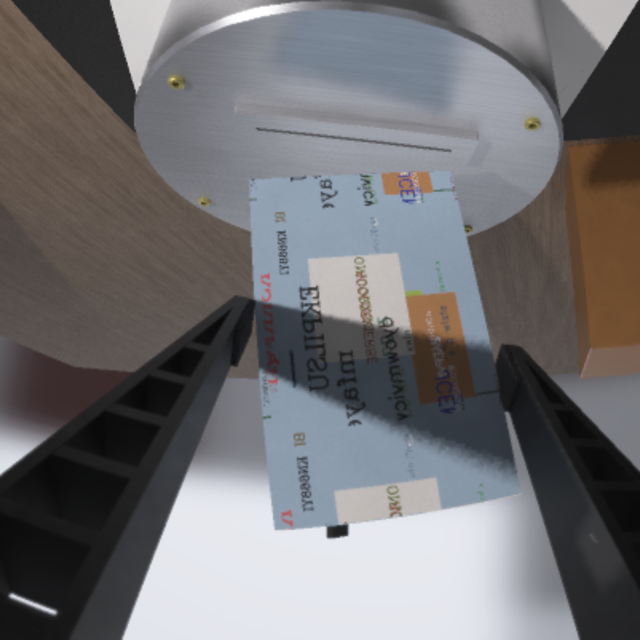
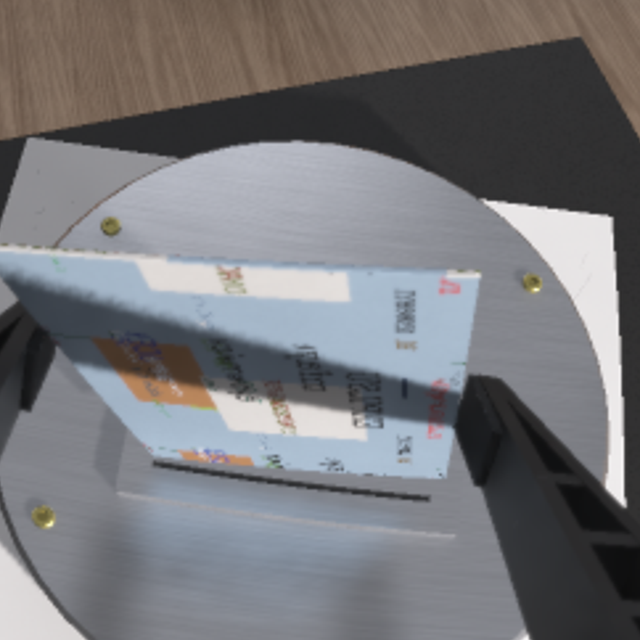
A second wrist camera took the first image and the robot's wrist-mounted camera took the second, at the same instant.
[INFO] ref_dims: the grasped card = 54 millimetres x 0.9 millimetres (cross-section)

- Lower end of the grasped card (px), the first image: x=352, y=174
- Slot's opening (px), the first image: x=354, y=139
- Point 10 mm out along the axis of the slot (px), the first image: x=352, y=170
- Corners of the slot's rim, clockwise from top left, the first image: x=260, y=128, x=448, y=149, x=447, y=151, x=260, y=130
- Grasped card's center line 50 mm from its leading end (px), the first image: x=378, y=359
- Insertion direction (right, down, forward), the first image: [0.04, -0.88, 0.48]
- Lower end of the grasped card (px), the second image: x=296, y=467
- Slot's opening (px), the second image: x=291, y=483
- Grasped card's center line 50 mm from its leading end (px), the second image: x=260, y=377
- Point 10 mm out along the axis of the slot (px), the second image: x=296, y=469
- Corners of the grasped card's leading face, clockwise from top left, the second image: x=161, y=452, x=438, y=474, x=437, y=478, x=160, y=457
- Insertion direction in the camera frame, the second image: [-0.06, 0.59, 0.81]
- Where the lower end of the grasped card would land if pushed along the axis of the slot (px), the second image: x=292, y=483
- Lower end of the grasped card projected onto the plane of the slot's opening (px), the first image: x=354, y=139
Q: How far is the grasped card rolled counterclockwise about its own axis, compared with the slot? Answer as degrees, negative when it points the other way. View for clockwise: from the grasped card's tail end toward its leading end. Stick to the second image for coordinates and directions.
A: 0
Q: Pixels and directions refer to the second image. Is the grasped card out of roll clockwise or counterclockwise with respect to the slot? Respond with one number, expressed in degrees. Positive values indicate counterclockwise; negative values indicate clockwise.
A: 0
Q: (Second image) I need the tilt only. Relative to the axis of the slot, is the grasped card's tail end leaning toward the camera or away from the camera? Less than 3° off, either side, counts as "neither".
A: Toward
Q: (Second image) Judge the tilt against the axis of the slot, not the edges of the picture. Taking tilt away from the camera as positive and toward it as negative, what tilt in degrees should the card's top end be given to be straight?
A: +5°
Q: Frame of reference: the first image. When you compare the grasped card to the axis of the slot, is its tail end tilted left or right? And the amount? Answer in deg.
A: Right, 10°
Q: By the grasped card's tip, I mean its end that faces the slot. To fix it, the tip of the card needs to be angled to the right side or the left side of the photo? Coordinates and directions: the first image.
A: It needs to be angled to the right side.
